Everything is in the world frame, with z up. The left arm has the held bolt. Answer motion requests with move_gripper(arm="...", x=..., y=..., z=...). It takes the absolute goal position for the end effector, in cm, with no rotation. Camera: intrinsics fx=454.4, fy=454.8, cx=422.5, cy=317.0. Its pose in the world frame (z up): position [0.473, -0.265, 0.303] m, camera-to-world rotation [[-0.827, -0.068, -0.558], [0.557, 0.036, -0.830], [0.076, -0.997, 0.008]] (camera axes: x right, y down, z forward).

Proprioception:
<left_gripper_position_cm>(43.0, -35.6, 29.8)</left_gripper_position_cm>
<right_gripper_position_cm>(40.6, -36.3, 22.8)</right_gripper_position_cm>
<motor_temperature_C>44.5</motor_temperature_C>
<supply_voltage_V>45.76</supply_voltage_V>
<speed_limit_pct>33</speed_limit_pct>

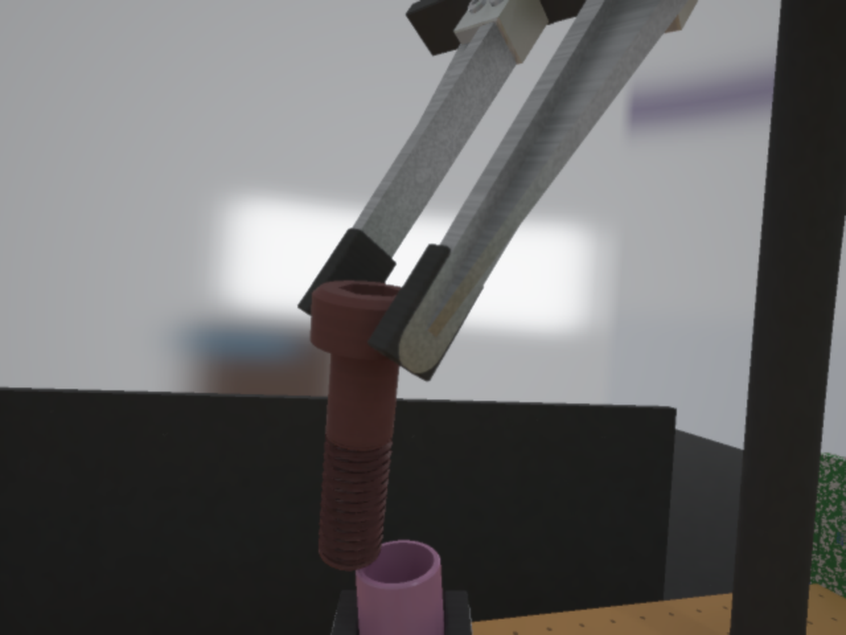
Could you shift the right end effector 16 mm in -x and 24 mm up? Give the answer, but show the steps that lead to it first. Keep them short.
Now at (40.6, -36.3, 22.8)
Move by (-1.6, 0.0, 2.4)
x: 40.6 - 1.6 = 39.0
y: -36.3 + 0.0 = -36.3
z: 22.8 + 2.4 = 25.2
Answer: move_gripper(arm="right", x=39.0, y=-36.3, z=25.2)
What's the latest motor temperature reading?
44.5 C
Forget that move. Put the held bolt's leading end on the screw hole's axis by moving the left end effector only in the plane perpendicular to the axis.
move_gripper(arm="left", x=42.2, y=-34.6, z=30.0)
